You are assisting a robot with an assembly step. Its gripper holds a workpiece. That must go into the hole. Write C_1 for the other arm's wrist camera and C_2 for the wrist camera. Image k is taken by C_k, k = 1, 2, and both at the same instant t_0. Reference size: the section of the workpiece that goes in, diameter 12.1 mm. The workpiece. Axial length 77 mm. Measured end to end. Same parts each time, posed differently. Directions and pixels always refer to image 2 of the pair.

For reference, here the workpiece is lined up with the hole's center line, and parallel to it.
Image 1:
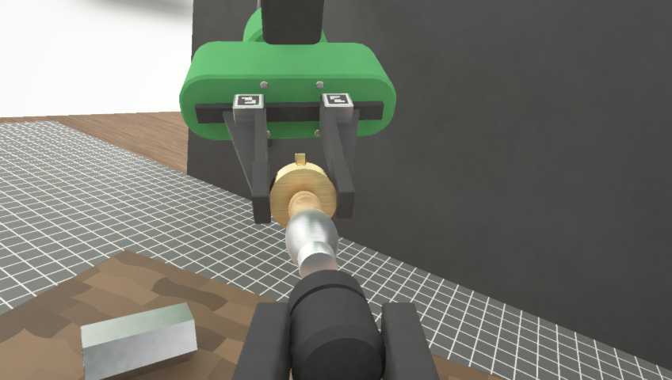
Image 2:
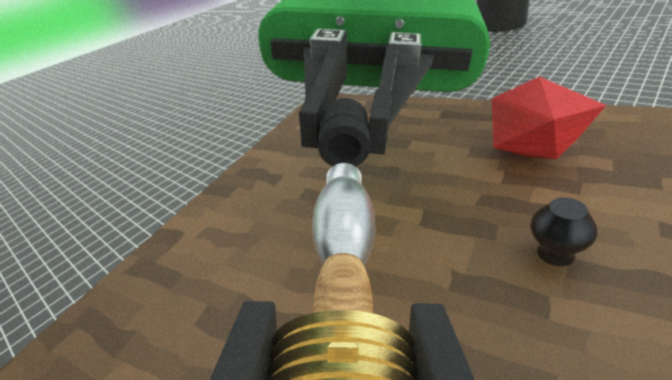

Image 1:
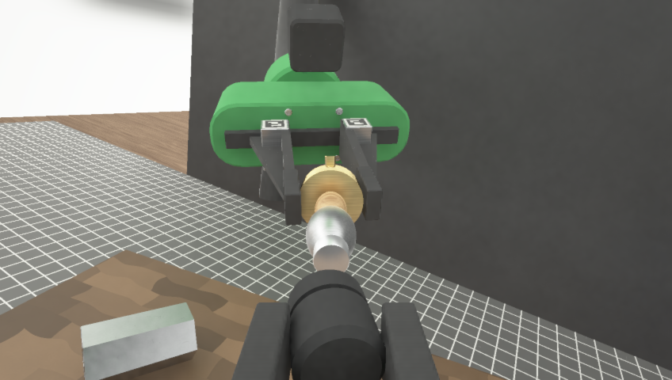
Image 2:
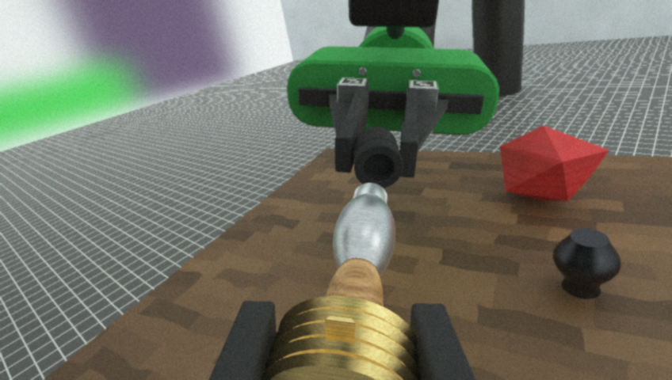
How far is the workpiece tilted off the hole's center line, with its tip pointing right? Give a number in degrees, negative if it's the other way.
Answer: 8
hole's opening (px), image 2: (378, 168)
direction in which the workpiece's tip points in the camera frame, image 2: [0.16, -0.52, 0.84]

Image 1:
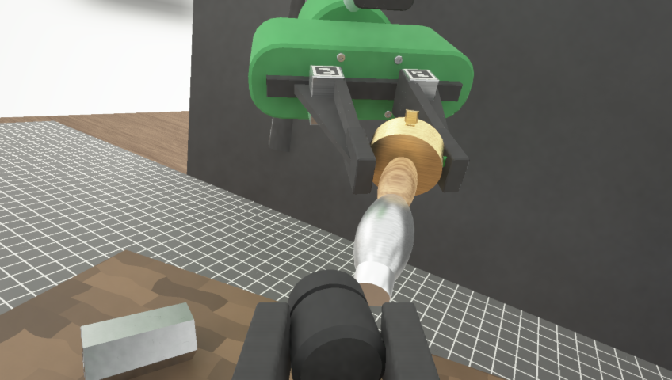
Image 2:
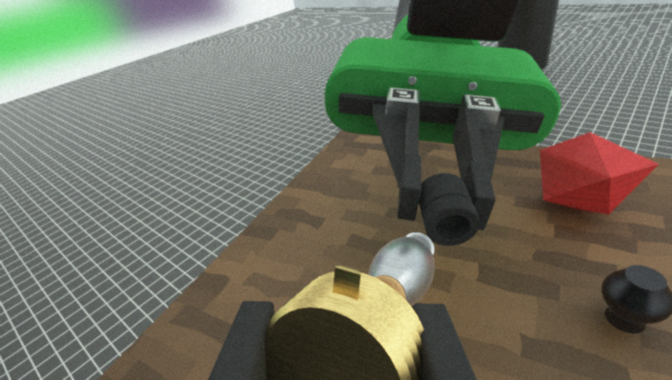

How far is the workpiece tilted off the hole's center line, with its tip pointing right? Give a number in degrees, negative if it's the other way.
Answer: 14
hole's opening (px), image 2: (452, 228)
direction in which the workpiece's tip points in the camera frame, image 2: [0.42, -0.19, 0.89]

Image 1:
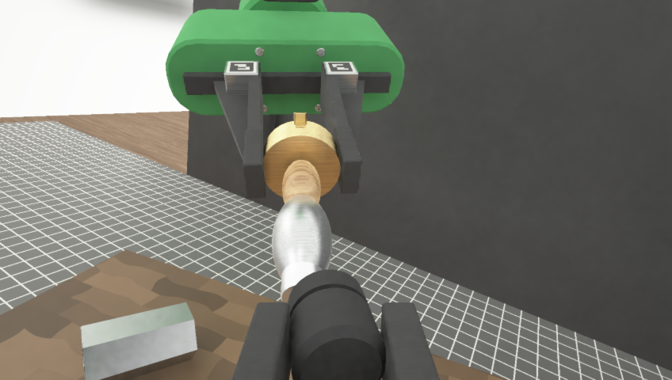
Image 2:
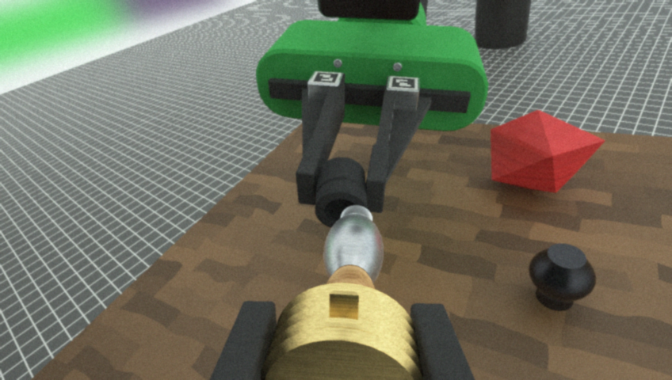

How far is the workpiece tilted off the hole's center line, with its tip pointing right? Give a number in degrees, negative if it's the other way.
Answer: 4

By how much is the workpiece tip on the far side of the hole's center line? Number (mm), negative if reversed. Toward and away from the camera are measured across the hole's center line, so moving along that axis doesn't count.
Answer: 0.4
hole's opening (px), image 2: (341, 211)
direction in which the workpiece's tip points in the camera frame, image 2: [0.09, -0.37, 0.92]
